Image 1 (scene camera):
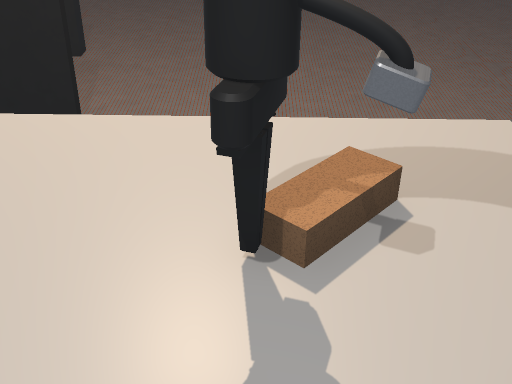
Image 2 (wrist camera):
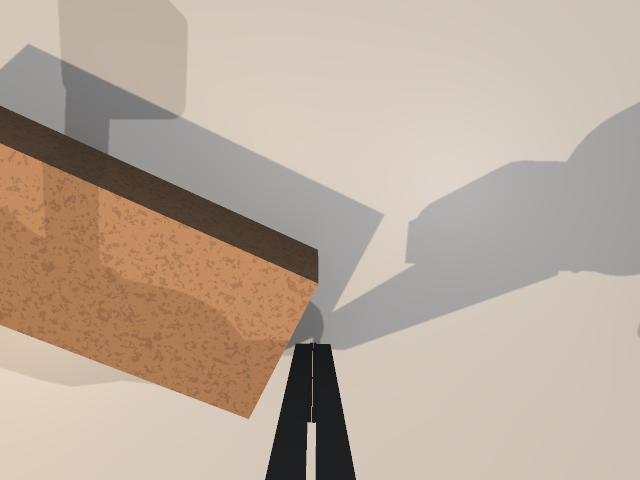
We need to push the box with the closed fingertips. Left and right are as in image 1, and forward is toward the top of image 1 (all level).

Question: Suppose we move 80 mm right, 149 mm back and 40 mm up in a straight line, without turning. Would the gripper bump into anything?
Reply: No.
